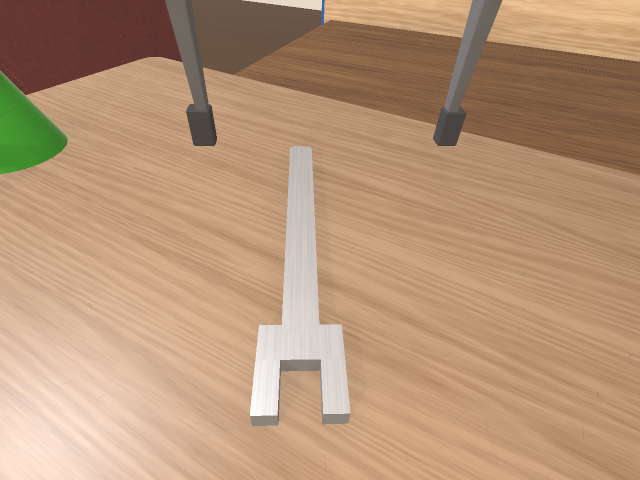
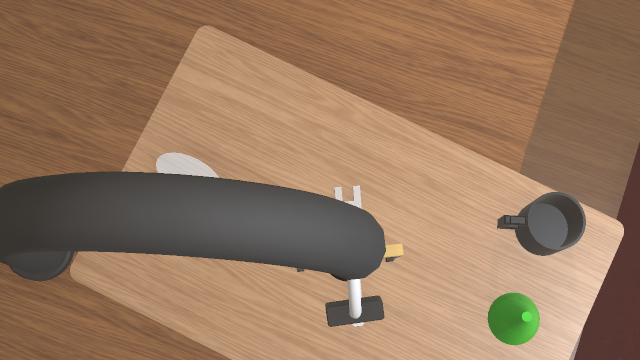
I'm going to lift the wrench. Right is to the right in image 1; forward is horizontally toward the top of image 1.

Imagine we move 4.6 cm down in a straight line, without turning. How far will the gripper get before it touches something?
All the way
